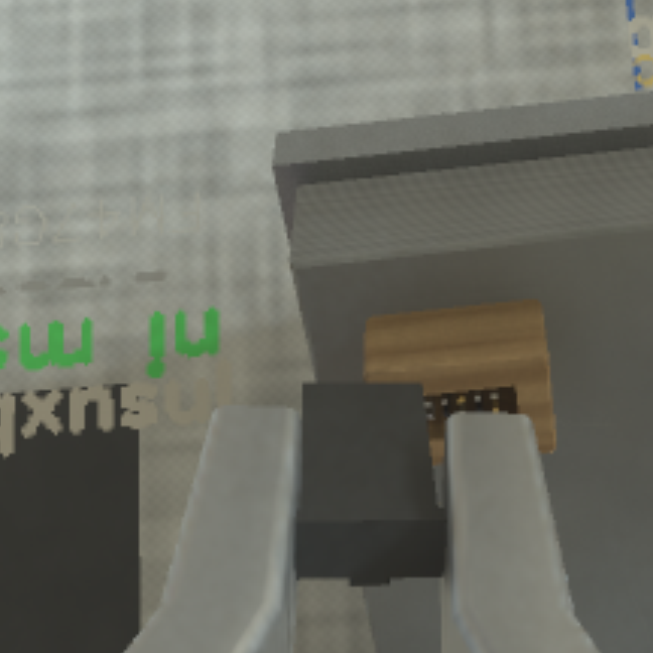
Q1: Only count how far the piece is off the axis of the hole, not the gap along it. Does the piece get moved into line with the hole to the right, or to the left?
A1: right
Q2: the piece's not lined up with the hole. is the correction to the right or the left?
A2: to the right
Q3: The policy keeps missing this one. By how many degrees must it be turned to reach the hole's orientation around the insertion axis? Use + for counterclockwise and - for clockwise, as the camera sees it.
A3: 10.0°
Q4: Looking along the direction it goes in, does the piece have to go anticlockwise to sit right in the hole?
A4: Yes
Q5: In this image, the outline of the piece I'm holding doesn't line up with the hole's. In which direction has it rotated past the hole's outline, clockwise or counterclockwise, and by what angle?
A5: Clockwise, 10.0°.
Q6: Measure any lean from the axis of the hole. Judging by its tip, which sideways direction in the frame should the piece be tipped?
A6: Right
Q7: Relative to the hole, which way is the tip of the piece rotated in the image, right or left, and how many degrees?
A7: Left, 3.3 degrees
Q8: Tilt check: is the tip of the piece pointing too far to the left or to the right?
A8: left
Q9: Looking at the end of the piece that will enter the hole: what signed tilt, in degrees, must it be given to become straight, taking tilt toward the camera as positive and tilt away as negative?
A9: 5.8°
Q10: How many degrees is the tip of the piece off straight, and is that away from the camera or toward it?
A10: 5.8°, away from the camera
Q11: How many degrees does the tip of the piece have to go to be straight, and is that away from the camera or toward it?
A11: 5.8°, toward the camera
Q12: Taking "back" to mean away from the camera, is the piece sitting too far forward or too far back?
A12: too far forward
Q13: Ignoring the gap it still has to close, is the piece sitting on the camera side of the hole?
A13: Yes
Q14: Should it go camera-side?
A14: No.
